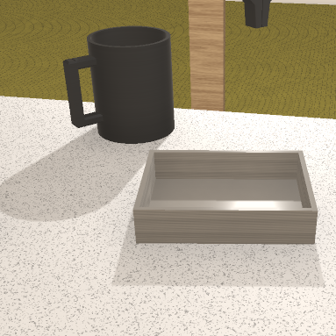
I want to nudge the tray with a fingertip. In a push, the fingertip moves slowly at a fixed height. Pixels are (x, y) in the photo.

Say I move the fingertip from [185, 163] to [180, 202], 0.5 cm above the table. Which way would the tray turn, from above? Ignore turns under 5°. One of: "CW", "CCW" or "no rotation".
CCW
